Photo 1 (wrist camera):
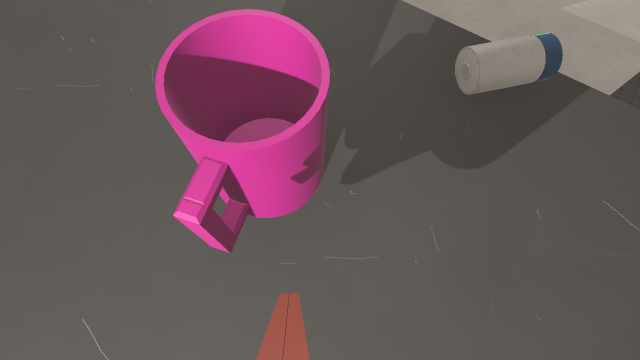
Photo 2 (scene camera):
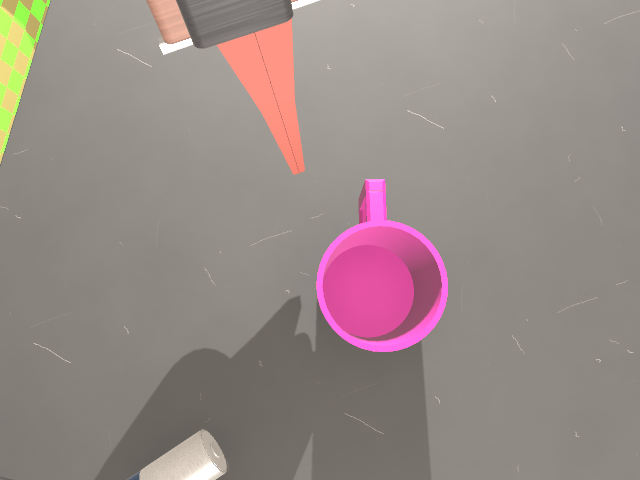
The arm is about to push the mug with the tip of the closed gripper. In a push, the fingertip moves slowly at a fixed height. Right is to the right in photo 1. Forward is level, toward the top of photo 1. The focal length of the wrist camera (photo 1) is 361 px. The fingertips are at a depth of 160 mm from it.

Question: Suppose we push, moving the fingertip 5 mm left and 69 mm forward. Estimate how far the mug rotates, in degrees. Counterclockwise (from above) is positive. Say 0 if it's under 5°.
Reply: 11

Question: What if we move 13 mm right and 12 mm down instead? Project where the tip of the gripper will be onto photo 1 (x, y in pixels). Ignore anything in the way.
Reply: (317, 298)

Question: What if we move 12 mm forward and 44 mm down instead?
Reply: (294, 281)

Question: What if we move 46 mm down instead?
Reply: (294, 303)

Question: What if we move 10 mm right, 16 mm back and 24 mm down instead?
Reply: (311, 335)

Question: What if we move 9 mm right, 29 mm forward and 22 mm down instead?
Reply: (311, 241)

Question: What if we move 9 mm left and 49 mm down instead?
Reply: (278, 303)

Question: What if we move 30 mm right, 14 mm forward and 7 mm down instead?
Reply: (353, 266)

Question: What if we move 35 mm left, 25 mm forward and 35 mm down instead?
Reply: (230, 254)
